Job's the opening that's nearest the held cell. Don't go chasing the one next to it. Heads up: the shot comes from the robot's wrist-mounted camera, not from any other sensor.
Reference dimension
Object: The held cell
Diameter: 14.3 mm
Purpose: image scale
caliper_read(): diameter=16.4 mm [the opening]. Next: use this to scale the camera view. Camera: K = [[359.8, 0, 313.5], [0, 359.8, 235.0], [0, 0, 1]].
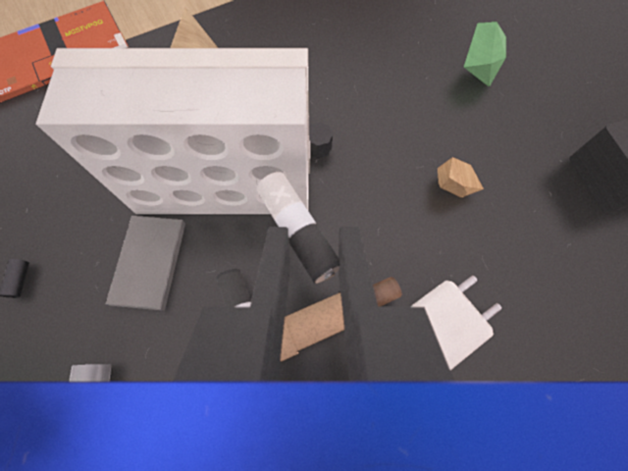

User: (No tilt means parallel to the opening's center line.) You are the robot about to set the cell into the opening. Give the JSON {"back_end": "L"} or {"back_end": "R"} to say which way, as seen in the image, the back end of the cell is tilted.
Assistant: {"back_end": "R"}

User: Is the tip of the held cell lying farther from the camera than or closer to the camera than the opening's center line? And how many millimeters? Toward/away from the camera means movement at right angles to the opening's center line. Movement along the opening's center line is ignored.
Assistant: farther, 5.4 mm

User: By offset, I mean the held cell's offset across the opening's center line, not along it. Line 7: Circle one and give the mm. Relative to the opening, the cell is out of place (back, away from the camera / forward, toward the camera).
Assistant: Back, away from the camera, 5.4 mm
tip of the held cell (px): (270, 182)
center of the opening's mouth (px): (261, 148)
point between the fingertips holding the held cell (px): (314, 247)
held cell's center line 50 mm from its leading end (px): (328, 274)
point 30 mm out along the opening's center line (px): (257, 208)
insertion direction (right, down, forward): [0.00, -0.93, 0.36]
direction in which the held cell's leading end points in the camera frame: [-0.52, -0.81, 0.28]
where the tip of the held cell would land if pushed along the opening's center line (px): (271, 155)
